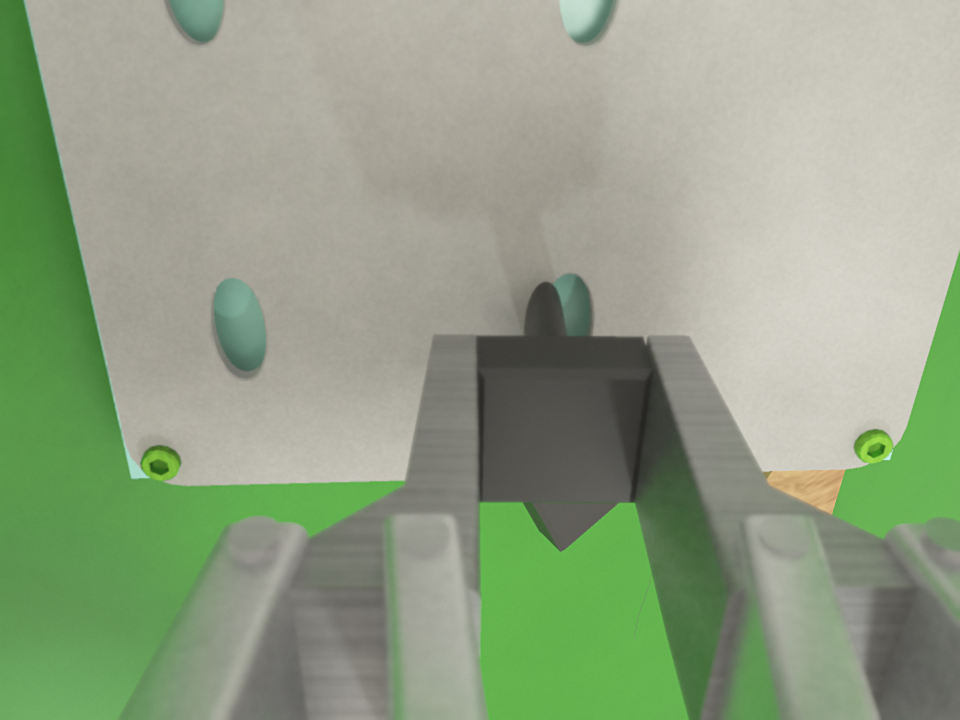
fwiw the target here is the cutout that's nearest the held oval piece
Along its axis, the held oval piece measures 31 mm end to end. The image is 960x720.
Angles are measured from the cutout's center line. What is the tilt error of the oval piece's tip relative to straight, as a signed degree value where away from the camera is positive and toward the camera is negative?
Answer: -2°

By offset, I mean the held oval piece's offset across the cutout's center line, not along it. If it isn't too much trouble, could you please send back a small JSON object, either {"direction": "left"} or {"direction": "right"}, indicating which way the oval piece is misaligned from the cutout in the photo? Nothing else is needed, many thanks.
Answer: {"direction": "left"}

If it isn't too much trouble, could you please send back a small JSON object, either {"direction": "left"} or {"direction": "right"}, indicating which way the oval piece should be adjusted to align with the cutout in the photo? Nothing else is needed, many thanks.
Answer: {"direction": "right"}

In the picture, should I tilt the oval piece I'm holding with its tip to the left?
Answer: Yes

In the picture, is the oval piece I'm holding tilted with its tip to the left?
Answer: No

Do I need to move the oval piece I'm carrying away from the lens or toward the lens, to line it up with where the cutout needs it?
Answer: I need to move it away from the lens.
